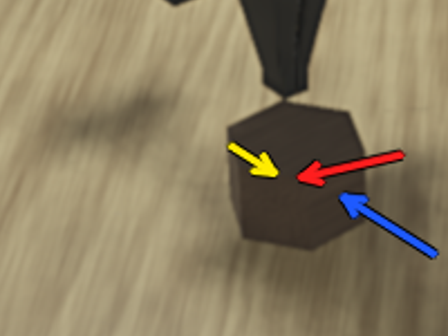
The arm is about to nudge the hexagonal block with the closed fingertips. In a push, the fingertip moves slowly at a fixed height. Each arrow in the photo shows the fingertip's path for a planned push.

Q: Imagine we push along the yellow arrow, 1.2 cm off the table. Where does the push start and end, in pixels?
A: From [231, 146] to [273, 173]

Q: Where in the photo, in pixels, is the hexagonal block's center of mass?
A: [296, 174]

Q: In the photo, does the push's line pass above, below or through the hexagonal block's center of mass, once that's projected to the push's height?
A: Through it

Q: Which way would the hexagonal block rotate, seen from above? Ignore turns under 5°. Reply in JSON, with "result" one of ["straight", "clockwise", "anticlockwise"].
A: {"result": "straight"}
